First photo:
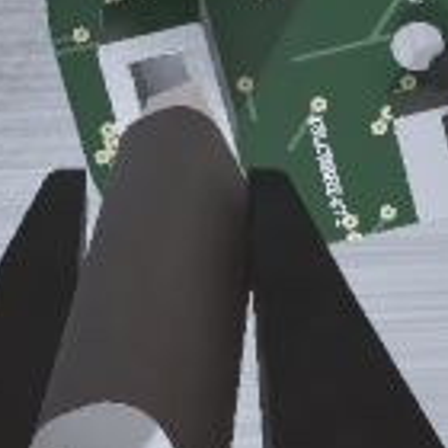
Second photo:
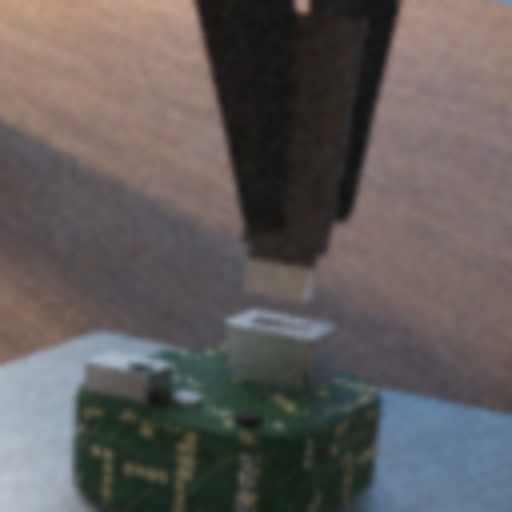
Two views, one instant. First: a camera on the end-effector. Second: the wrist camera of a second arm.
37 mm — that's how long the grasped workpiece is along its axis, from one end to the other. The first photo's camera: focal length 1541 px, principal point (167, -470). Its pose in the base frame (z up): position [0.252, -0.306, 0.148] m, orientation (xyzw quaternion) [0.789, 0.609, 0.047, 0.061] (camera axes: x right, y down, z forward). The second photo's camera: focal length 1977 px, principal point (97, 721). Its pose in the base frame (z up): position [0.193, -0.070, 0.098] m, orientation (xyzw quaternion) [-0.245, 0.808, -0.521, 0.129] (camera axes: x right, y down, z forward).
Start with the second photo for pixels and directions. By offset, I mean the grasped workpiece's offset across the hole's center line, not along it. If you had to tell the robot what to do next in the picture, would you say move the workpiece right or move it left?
I'd say move it right.

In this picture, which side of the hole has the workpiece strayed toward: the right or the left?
It has strayed toward the left.

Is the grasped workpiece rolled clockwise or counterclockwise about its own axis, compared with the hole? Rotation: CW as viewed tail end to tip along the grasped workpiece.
Counterclockwise

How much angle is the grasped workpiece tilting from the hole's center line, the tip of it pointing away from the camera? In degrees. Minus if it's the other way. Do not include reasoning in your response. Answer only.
-6

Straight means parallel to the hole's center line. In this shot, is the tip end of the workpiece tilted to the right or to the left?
It's tilted to the left.

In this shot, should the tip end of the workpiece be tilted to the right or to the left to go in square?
It should be tilted to the right.

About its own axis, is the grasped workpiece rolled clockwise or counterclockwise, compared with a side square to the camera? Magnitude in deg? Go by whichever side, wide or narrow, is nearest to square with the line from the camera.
Hard to tell from this view: somewhere between 35° clockwise and 5° clockwise. I'd look again from closer, or from another side.

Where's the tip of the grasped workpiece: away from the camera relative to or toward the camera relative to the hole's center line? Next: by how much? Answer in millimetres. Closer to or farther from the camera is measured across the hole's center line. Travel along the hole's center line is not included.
2 mm toward

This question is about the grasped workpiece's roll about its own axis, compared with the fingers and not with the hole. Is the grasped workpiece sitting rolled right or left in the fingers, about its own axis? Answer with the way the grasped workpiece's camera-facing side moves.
Right
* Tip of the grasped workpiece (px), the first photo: (197, 134)
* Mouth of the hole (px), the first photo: (169, 110)
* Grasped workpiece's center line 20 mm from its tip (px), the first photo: (164, 300)
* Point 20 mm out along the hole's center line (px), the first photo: (169, 262)
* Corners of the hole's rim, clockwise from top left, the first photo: (128, 65), (181, 52), (209, 155), (157, 167)
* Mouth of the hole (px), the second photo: (282, 324)
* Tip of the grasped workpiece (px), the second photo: (276, 295)
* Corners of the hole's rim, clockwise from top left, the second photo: (245, 321), (260, 315), (318, 326), (304, 332)
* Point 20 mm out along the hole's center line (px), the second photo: (294, 179)
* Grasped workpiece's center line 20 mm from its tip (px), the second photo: (300, 147)
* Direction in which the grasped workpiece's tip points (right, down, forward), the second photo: [-0.13, 0.93, 0.33]
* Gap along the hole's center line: 5 mm
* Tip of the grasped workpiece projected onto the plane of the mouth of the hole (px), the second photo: (274, 327)
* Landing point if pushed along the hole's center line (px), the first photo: (196, 104)
